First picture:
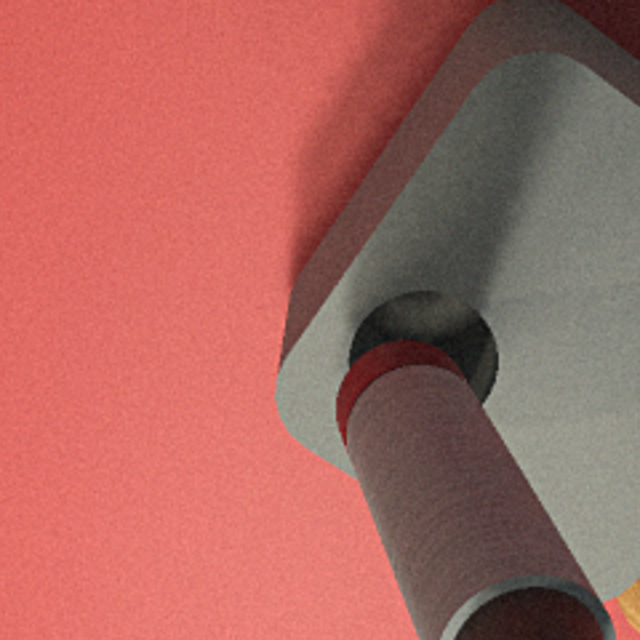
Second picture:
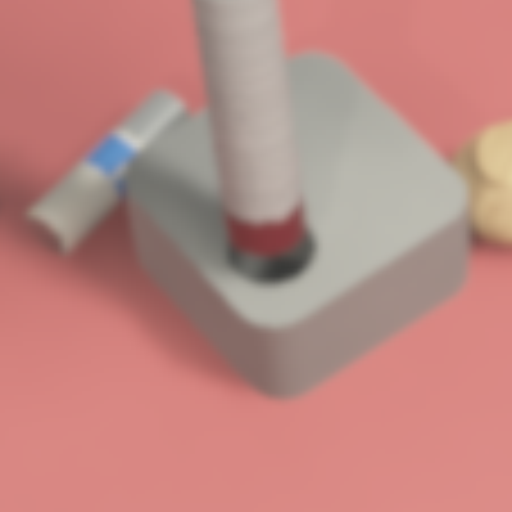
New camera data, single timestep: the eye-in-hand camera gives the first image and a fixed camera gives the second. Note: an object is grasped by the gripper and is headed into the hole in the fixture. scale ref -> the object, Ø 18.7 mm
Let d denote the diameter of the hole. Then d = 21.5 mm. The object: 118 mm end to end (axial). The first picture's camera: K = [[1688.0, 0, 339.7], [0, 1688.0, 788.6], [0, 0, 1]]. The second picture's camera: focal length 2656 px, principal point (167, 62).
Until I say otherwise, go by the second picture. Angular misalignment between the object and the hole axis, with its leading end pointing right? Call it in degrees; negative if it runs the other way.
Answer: 1

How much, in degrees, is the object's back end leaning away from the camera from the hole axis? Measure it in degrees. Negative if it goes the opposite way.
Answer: 11

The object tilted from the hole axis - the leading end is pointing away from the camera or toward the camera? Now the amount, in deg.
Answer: Toward, 11°

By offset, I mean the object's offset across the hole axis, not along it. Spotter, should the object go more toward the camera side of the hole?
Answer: No
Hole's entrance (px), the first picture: (423, 363)
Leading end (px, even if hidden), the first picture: (401, 404)
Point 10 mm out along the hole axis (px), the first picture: (423, 393)
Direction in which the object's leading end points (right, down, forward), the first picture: [-0.13, -0.53, 0.84]
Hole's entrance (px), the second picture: (270, 248)
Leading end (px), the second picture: (267, 231)
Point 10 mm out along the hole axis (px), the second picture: (267, 223)
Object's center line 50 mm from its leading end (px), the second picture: (243, 66)
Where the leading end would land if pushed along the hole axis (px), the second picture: (270, 259)
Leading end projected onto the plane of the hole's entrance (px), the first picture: (401, 370)
